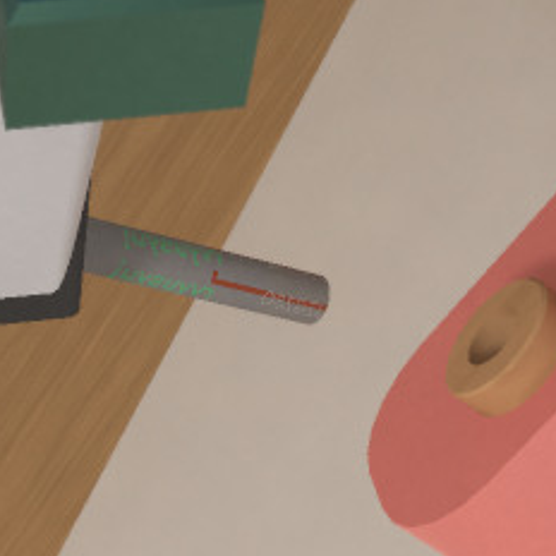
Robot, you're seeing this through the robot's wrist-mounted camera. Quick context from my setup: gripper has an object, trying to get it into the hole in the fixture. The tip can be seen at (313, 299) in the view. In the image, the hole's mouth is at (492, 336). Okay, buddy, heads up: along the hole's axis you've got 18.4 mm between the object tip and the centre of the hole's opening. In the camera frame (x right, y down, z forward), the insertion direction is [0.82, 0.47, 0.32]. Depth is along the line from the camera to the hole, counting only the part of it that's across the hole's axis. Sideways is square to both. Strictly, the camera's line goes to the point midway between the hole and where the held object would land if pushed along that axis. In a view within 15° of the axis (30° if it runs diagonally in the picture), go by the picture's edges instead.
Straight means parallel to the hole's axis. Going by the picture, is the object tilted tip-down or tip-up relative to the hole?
tip-up

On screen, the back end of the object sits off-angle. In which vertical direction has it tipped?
Down

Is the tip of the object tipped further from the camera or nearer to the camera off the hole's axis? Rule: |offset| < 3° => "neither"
further
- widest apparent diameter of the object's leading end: 51 px
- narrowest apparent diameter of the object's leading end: 30 px
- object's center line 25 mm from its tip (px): (100, 247)
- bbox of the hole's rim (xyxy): [468, 306, 517, 365]
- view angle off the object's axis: 53°
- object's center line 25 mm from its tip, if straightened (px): (110, 160)
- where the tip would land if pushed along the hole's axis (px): (451, 394)
